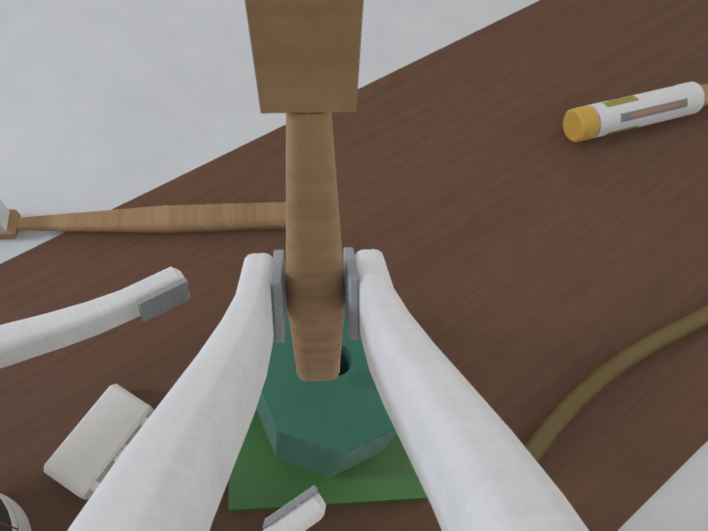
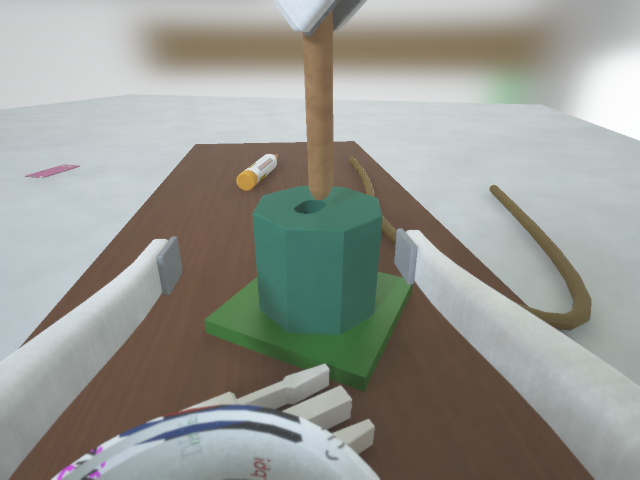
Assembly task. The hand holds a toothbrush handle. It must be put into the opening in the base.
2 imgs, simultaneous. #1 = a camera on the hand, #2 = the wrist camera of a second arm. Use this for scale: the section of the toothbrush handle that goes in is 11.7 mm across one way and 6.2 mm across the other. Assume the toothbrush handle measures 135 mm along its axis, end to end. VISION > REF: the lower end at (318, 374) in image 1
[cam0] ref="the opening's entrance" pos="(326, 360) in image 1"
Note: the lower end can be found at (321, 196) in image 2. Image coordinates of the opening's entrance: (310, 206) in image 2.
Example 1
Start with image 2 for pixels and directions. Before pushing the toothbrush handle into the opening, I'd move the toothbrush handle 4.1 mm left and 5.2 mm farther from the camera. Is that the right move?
Not yet. Swing the toothbrush handle's top 4° farther from the camera, pivoting on its lower end. Then make that move, and push it straight in.

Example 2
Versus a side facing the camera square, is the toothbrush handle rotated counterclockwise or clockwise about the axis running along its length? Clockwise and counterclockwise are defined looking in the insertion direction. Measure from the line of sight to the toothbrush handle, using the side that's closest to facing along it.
clockwise
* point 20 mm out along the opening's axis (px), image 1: (331, 335)
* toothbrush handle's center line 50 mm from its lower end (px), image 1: (315, 302)
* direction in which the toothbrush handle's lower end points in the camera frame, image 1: [-0.04, 0.45, 0.89]
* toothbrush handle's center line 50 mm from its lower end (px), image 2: (317, 34)
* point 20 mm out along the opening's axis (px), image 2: (310, 152)
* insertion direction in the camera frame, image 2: [0.00, 0.90, 0.44]
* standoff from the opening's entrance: 5.8 mm
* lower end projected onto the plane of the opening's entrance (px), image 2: (321, 211)
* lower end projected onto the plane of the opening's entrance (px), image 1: (317, 380)

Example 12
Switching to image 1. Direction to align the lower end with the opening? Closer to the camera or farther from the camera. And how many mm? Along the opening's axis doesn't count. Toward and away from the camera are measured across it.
farther, 6.4 mm

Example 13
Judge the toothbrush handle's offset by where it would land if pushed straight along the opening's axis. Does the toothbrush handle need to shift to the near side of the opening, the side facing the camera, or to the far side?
far
